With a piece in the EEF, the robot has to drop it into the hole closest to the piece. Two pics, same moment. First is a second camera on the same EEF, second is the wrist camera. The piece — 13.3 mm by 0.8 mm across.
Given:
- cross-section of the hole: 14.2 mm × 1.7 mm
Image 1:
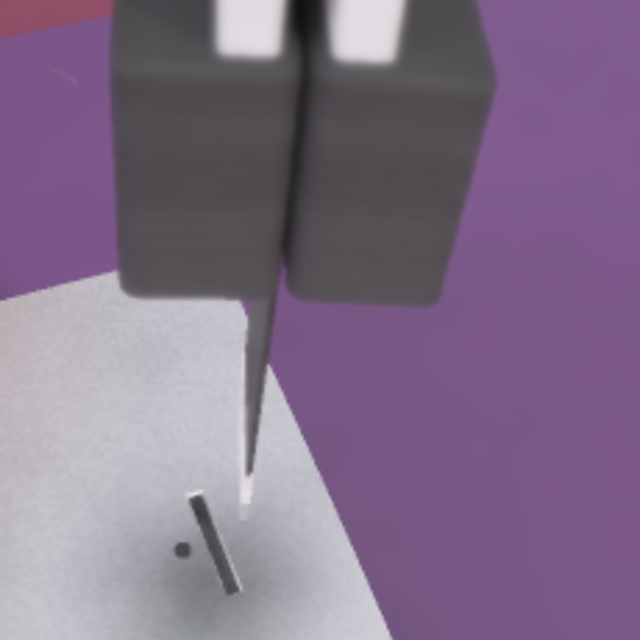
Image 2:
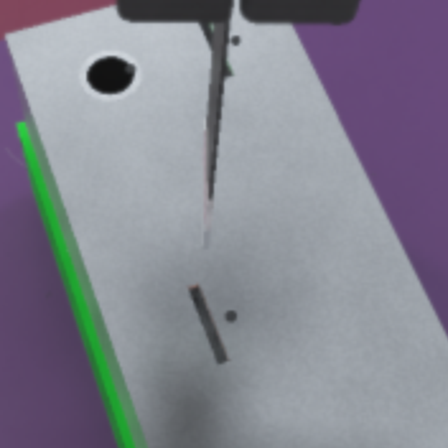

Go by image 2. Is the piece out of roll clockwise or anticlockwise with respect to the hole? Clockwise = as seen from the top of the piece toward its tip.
Clockwise

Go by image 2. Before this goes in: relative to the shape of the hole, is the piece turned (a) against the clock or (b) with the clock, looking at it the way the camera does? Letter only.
b

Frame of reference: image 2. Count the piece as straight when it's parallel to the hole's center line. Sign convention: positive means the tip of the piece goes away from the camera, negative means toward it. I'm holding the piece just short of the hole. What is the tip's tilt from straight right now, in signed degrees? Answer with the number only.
-6

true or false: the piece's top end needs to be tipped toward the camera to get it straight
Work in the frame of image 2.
true

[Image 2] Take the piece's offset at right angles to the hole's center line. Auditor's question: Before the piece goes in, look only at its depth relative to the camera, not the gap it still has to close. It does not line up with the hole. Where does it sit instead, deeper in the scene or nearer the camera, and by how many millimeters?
Deeper in the scene, 4.5 mm

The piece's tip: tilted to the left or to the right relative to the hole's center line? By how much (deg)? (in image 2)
0°

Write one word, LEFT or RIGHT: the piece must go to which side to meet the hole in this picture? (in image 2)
RIGHT

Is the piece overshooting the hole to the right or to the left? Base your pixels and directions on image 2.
left
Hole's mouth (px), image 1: (213, 542)
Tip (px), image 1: (242, 459)
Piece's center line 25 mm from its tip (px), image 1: (258, 327)
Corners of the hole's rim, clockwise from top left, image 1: (188, 496), (201, 492), (240, 590), (226, 594)
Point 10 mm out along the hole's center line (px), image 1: (217, 500)
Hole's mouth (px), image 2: (208, 323)
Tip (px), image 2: (204, 209)
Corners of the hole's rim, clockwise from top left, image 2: (188, 288), (198, 285), (228, 360), (218, 363)
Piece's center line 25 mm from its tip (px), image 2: (218, 64)
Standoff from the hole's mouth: 26.3 mm
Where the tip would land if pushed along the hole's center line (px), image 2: (197, 297)
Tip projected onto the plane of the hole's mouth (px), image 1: (228, 577)

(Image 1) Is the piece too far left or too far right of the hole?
right

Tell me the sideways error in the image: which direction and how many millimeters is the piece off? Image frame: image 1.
Right, 2.1 mm

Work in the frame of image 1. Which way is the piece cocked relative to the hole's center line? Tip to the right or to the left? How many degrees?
0°

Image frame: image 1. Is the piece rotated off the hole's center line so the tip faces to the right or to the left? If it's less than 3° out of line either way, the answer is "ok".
ok
